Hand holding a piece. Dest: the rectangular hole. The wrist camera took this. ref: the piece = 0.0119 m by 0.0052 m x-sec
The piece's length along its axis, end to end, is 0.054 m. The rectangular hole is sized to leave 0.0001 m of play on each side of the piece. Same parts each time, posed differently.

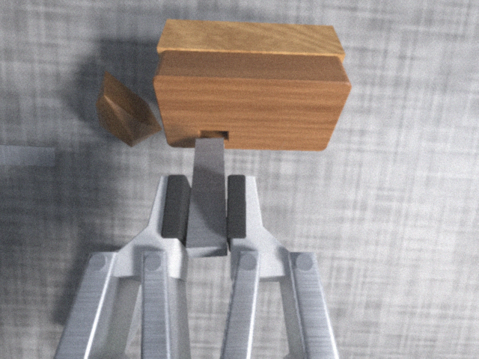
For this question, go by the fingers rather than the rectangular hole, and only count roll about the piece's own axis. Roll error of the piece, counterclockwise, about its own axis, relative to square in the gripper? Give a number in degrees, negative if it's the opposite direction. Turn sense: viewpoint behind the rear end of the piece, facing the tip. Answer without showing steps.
0.3

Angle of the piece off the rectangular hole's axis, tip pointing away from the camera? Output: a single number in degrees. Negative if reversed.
8.9

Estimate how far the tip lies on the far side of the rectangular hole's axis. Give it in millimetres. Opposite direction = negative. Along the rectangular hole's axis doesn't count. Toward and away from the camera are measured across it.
0.9

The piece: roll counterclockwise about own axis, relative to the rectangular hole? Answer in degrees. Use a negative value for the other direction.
2.1
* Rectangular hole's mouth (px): [213, 136]
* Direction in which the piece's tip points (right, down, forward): [-0.06, -0.70, 0.71]
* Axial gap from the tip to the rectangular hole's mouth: 3.2 mm

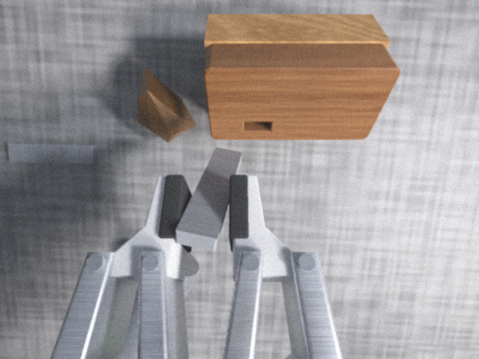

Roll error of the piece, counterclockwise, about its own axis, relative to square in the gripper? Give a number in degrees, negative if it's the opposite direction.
-8.8

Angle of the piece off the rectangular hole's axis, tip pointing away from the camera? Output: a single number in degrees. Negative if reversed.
20.4

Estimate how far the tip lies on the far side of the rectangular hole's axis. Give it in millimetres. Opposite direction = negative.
7.1

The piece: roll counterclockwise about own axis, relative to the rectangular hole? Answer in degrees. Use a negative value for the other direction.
-7.4
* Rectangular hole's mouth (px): [257, 127]
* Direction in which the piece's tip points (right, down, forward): [0.14, -0.54, 0.83]
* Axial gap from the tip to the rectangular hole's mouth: 9.8 mm

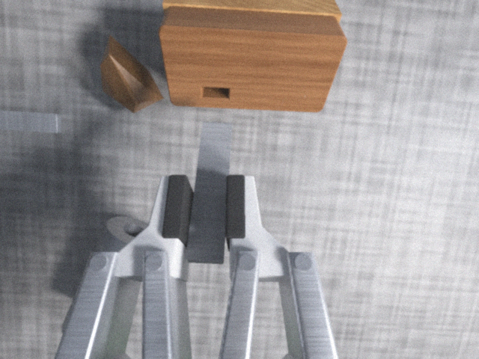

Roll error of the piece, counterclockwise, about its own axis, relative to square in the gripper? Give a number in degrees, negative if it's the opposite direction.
-3.0

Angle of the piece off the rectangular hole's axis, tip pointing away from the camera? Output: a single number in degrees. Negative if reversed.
-10.9

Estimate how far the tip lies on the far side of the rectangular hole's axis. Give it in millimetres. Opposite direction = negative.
-0.9

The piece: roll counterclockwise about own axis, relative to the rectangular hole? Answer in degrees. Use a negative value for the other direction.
0.1
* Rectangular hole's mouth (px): [215, 93]
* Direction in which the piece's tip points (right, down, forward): [0.04, -0.90, 0.44]
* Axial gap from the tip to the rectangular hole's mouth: 22.4 mm

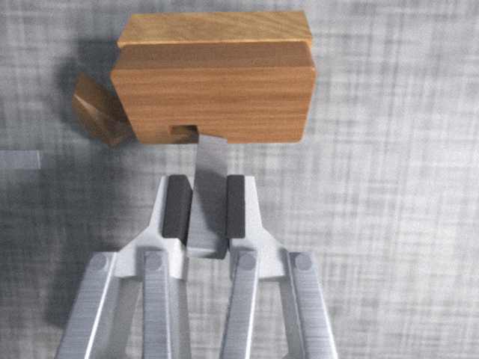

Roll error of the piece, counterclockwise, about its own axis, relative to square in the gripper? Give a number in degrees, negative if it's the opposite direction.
-13.2

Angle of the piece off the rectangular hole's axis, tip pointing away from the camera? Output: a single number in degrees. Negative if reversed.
6.8

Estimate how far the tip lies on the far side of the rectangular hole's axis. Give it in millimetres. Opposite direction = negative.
0.5

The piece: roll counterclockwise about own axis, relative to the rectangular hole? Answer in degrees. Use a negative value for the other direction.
-14.4
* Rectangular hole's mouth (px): [182, 131]
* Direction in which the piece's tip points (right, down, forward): [-0.03, -0.72, 0.69]
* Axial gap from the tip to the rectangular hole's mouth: 2.4 mm
